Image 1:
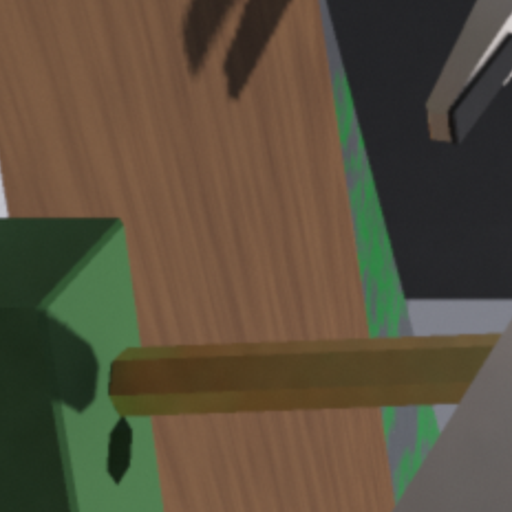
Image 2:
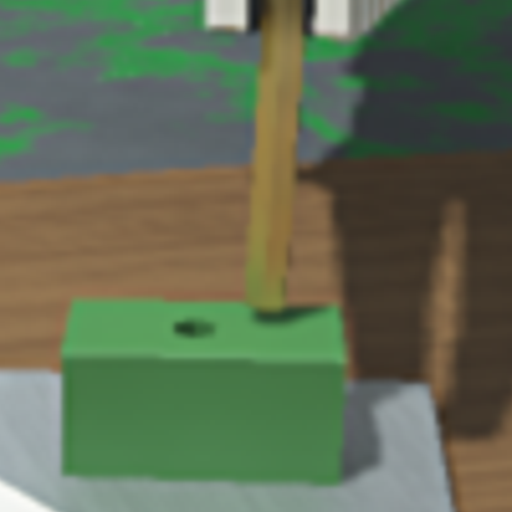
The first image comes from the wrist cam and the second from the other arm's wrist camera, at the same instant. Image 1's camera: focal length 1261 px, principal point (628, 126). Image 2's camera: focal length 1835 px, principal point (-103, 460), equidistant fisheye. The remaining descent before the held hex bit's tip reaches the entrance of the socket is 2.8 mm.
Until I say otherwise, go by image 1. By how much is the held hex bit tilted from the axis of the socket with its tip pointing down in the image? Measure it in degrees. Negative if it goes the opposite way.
2.2
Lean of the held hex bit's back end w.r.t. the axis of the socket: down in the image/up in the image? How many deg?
up, 2.2°
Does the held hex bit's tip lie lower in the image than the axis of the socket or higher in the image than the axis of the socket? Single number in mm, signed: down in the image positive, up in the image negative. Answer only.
-6.8
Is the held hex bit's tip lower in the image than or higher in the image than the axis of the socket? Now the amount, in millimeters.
higher, 6.8 mm
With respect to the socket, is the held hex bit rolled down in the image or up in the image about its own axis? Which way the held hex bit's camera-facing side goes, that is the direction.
up
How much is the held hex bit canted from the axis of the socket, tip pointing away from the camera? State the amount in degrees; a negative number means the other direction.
1.4
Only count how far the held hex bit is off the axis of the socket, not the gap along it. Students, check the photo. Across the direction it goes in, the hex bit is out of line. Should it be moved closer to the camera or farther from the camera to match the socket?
Farther
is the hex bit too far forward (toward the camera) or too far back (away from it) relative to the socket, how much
too far forward, 9.0 mm
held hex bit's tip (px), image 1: (119, 382)
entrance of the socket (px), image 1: (120, 449)
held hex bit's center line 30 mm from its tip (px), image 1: (418, 370)
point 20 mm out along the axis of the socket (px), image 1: (309, 449)
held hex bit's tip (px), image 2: (264, 304)
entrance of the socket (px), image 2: (195, 328)
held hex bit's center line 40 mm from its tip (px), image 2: (282, 52)
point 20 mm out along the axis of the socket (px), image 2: (196, 205)
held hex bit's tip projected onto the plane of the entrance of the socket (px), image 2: (264, 320)
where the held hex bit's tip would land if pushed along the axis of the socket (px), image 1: (91, 382)
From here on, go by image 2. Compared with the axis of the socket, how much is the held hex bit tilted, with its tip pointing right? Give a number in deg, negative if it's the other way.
-2.6
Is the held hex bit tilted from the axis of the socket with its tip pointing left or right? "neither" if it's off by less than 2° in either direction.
left
